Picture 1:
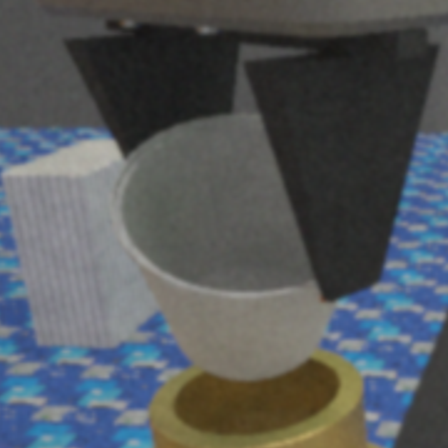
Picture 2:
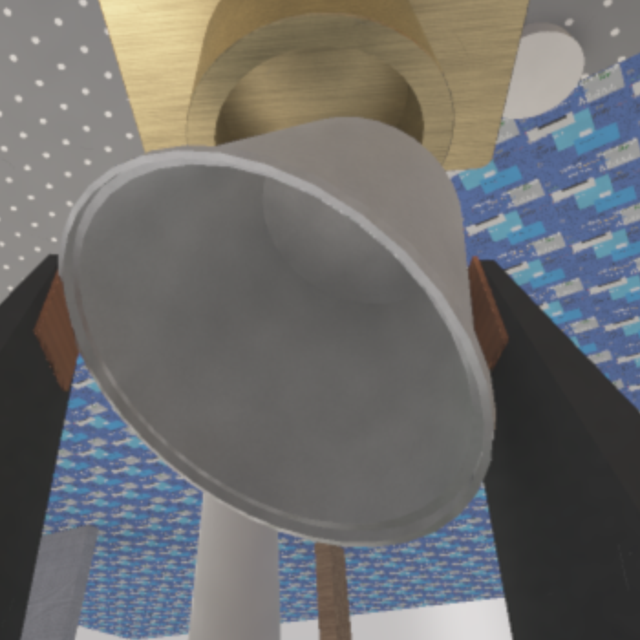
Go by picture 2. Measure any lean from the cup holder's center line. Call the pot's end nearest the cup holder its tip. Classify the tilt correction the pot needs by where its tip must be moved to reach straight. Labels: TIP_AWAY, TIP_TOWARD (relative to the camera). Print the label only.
TIP_TOWARD

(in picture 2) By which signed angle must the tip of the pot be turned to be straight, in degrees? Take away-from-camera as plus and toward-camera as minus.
-18.1°

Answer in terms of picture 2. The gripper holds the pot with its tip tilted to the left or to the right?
The tip is tilted to the right.

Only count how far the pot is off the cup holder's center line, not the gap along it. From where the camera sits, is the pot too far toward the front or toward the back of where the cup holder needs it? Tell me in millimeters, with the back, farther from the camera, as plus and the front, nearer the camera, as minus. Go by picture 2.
+5.9 mm

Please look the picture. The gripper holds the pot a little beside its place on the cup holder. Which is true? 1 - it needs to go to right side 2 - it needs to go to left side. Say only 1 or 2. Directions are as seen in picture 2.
2

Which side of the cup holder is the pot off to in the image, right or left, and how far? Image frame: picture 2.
Right, 5.8 mm
